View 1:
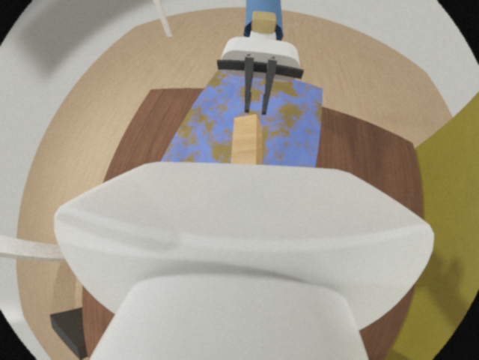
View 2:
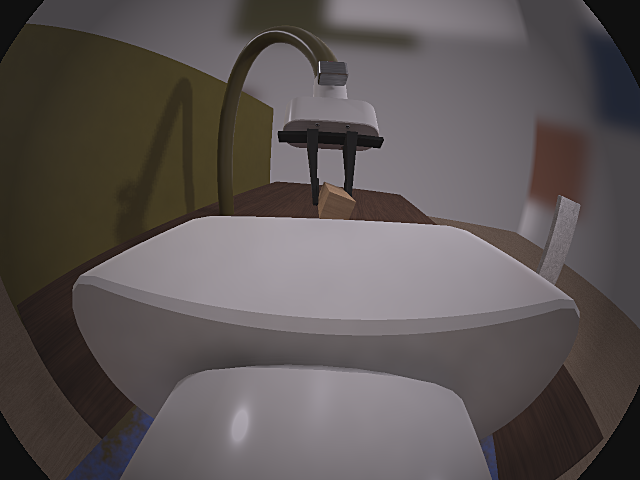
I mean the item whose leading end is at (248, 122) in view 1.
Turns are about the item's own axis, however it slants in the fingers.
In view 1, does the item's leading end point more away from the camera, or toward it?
Away
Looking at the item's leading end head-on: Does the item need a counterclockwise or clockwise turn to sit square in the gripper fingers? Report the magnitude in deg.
Counterclockwise, 18.2°
